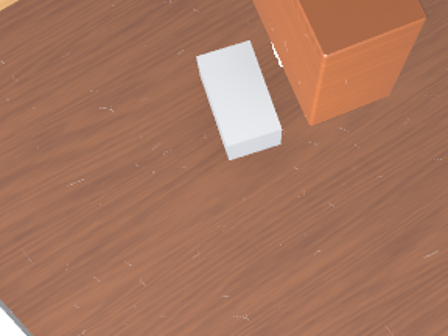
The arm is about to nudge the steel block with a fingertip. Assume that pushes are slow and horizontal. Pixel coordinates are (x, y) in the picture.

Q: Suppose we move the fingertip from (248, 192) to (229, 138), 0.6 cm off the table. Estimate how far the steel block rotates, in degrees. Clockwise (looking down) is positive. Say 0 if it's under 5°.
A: 12
